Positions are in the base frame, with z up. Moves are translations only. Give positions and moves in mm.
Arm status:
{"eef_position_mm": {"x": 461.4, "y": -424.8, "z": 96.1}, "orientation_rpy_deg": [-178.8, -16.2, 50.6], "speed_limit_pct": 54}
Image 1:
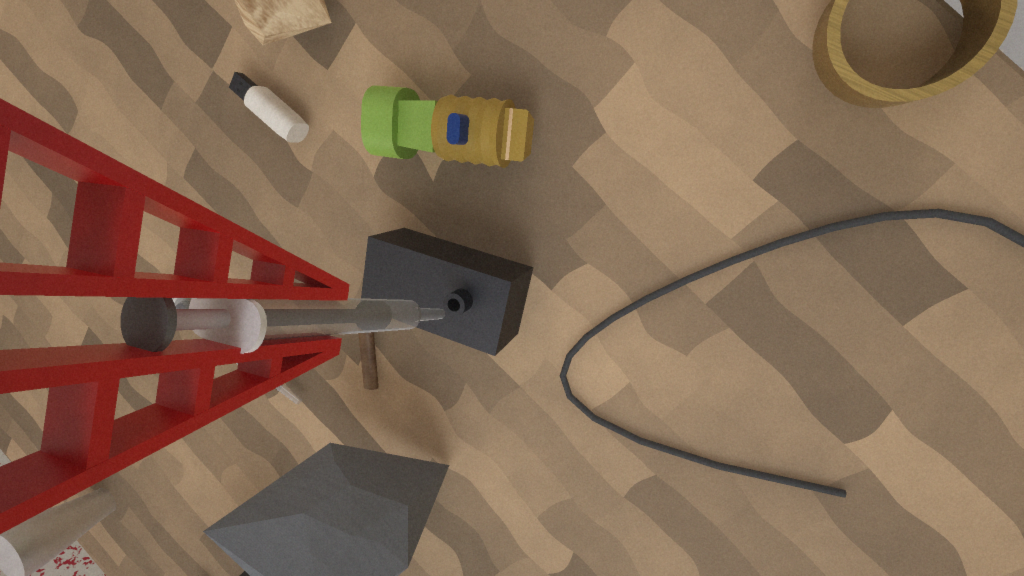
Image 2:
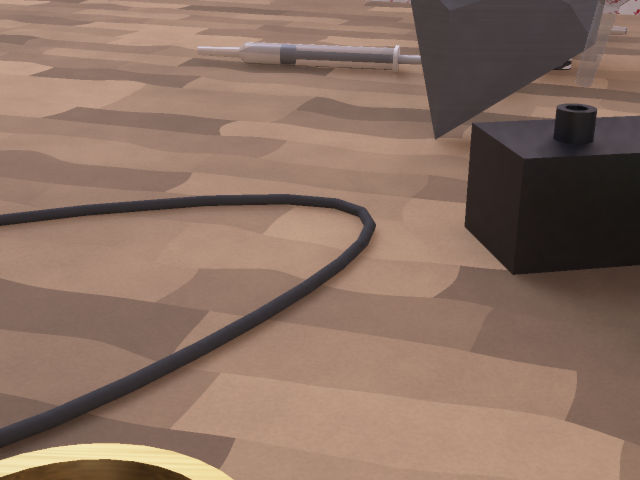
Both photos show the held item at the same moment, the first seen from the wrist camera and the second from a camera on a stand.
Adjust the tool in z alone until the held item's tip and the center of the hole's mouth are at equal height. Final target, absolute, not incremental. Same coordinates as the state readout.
{"x": 461.4, "y": -424.8, "z": 91.2}
